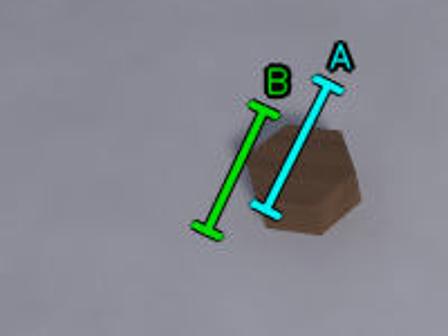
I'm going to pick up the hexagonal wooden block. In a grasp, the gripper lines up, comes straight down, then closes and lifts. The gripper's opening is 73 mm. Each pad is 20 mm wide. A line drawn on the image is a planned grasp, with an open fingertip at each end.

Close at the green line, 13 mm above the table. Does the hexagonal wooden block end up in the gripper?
No.
